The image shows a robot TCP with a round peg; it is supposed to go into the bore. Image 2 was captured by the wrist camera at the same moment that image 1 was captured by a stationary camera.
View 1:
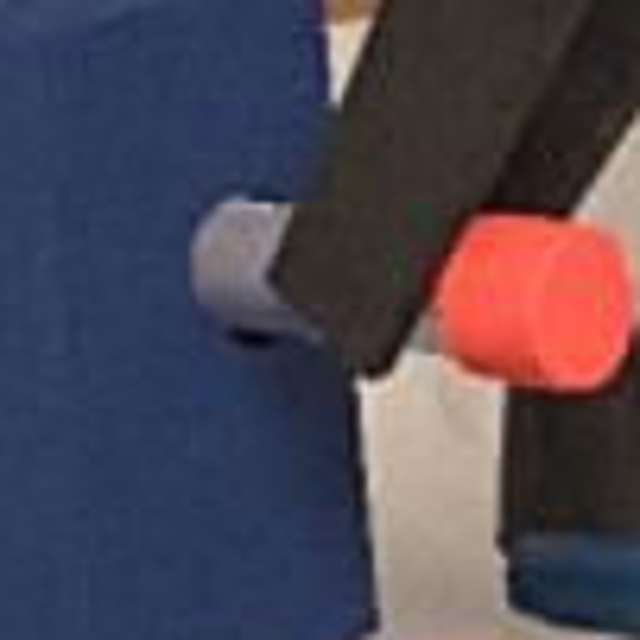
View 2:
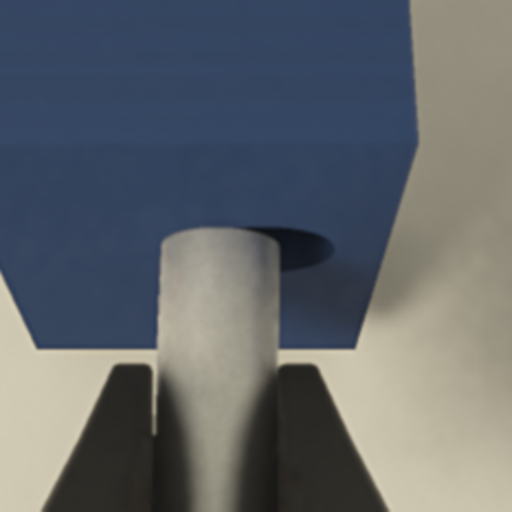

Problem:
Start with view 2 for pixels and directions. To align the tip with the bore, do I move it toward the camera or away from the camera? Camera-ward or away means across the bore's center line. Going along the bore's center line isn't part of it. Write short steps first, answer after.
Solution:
View 2: tip at (220, 247), bore at (262, 250)
View 1: tip at (234, 262), bore at (263, 271)
Let g be the gap along the axis, d the offset away from view 2's camera, and s the offset to the right in view 2
s ≈ -5.0 mm
In view 2 it looks -0.4 mm out along the axis: 0.95 g + 0.32 d = -0.4
In view 1 it looks -0.5 mm across the axis (down is positive): 0.95 d - 0.3 s = -0.5
Solving: g = 0.3 mm, d = -2.1 mm
=> away
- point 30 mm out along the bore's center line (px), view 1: (478, 297)
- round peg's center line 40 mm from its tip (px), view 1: (520, 299)
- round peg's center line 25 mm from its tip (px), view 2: (215, 465)
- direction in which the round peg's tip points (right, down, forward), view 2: [0.03, -0.91, 0.42]
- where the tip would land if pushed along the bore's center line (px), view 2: (220, 245)
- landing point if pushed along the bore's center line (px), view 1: (232, 262)
